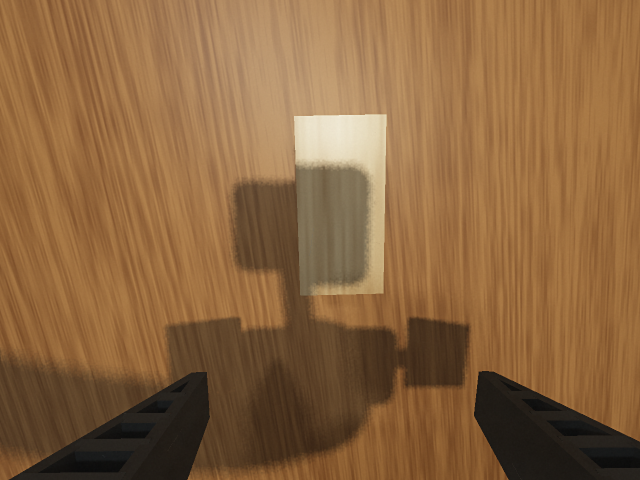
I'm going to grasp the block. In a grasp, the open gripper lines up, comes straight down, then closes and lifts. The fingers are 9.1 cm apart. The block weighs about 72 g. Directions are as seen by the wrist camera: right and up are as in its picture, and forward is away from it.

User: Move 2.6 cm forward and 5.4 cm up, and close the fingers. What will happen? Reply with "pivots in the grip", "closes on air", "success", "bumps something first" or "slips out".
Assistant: success

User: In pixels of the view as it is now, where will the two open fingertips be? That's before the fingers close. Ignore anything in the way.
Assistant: (229, 234) and (447, 235)

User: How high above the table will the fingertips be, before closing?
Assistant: 4.4 cm

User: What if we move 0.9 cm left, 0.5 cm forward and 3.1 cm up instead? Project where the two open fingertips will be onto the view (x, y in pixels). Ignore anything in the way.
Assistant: (187, 299) and (444, 299)
